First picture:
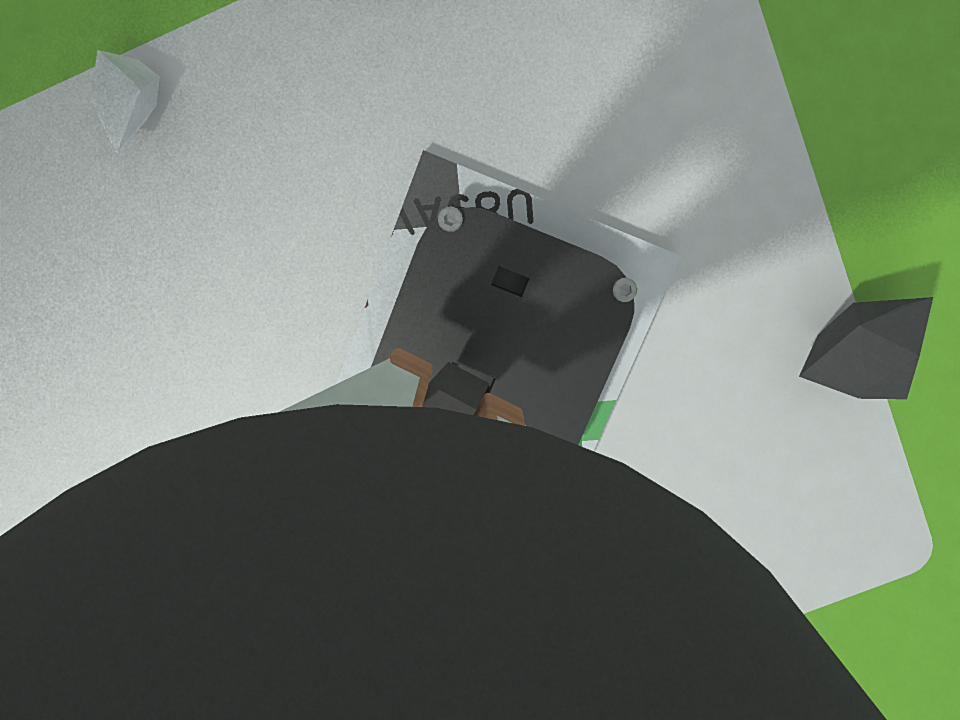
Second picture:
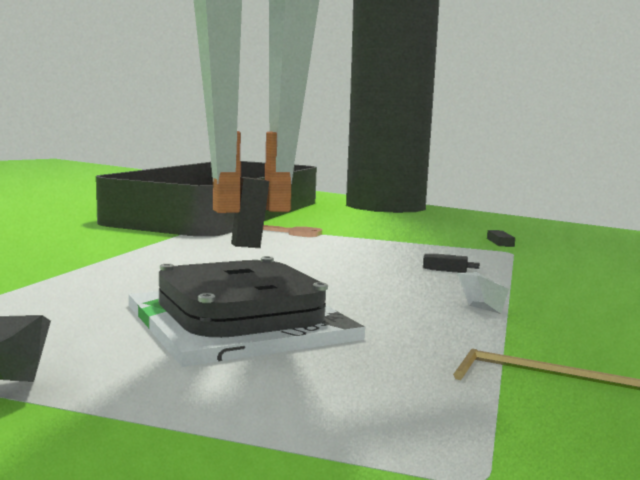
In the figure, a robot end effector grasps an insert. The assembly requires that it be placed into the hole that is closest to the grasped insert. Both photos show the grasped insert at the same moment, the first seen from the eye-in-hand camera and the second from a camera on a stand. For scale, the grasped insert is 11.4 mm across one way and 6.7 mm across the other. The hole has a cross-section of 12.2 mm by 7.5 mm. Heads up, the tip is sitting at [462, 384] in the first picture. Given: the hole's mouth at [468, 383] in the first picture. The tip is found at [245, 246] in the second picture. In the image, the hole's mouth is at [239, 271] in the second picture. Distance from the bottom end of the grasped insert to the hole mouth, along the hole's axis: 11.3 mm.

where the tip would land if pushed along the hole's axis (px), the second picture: [245, 271]
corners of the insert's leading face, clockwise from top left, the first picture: [448, 361], [489, 383], [477, 407], [436, 385]
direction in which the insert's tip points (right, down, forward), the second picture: [-0.14, 0.98, 0.15]
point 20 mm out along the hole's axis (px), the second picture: [239, 225]
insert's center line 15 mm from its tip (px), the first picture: [454, 396]
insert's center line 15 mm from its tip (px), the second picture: [250, 211]
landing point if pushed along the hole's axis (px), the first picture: [463, 374]

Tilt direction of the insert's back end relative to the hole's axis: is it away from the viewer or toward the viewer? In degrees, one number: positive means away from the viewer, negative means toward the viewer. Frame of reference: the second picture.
2

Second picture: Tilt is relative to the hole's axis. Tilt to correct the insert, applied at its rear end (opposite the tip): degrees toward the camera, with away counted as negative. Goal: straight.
2°
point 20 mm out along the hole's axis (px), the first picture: [467, 402]

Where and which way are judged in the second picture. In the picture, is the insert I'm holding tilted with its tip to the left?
Yes

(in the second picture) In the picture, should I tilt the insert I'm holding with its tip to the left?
No

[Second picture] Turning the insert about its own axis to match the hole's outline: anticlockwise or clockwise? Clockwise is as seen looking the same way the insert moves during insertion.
anticlockwise
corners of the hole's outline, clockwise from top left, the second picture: [222, 270], [248, 268], [255, 272], [229, 274]

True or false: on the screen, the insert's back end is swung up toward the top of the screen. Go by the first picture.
True

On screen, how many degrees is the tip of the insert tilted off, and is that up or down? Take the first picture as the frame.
3°, down
